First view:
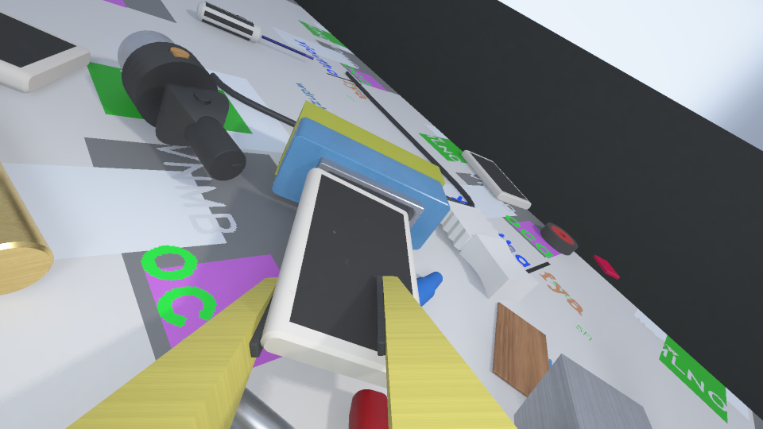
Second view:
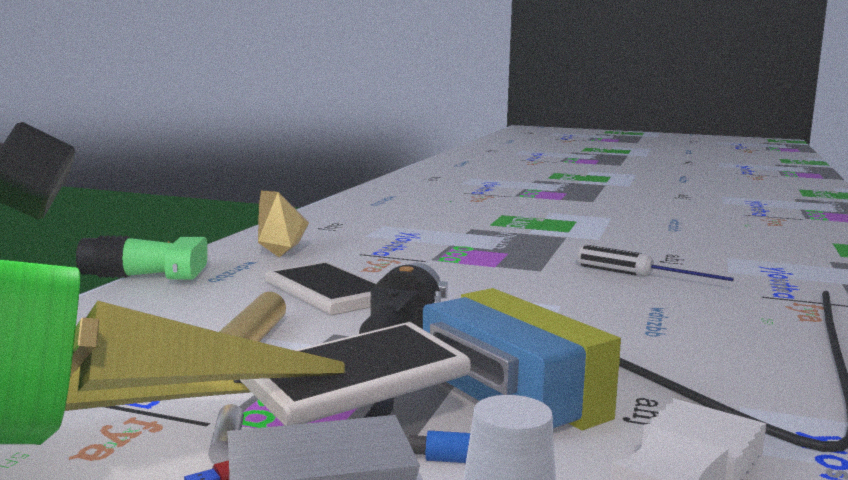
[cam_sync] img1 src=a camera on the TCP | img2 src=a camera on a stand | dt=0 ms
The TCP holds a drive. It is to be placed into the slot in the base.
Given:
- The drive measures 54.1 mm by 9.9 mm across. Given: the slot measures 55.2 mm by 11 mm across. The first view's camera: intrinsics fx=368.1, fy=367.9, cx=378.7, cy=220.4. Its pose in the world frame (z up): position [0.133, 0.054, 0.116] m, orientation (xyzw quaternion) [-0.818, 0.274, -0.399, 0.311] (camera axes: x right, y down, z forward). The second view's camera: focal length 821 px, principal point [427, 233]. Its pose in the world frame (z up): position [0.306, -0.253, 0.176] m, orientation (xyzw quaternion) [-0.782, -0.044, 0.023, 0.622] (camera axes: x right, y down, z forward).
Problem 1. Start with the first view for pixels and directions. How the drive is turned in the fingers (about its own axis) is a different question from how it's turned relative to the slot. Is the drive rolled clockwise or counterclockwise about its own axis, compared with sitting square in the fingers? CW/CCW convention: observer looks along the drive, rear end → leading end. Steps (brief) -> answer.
Across its leading end, its midline runs from [311, 173] to [403, 218]
Square in the fingers, that would run from [306, 197] to [411, 196]
So it's rolled about 31° clockwise
Final answer: Clockwise
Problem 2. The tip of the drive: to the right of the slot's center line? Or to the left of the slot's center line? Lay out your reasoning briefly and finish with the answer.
Leading end at [359, 196], slot at [367, 199]
Gap along the axis ≈ 10.6 mm
Pushed straight in, it lands at [359, 185]
Its miss has a component of 8.3 px left
Scale that way ≈ 1.93 px/mm
Offset = 8.3 / 1.93 = 4.3 mm
Final answer: Left
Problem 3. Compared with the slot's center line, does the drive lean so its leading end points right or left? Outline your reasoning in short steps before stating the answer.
Leading end at [359, 196]
50 mm back along its center line: [355, 268]
If it were straight, that would be at [360, 266]
The difference has a component of 4.9 px left
At about 2.65 px/mm, that's 4.9 / 2.65 = 1.8 mm
Its rear end leans asin(1.8 / 50) = 2° that way, so its leading end points right
Final answer: Right
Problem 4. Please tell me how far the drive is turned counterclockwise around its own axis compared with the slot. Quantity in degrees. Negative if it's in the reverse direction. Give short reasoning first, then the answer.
Across its leading end, its midline runs from [311, 173] to [403, 218]
Matched to the slot, that would run from [310, 174] to [404, 216]
So it's rolled about 2° clockwise
Final answer: -2
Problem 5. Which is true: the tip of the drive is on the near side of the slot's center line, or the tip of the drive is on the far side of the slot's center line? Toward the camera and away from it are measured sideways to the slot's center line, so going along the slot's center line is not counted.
Near side
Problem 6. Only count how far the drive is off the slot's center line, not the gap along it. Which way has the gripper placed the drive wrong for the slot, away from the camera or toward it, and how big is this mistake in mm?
Toward the camera, 8.5 mm.
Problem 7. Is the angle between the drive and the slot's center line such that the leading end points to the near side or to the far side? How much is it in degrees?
1° to the near side
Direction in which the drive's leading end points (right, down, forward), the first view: [-0.02, -0.60, 0.80]
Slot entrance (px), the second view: [465, 357]
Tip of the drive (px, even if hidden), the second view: [438, 346]
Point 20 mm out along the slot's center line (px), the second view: [432, 366]
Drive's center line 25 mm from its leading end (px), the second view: [394, 358]
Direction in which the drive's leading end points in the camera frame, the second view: [0.83, -0.15, 0.54]
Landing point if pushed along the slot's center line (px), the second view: [456, 342]
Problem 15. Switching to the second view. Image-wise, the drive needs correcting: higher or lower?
Lower
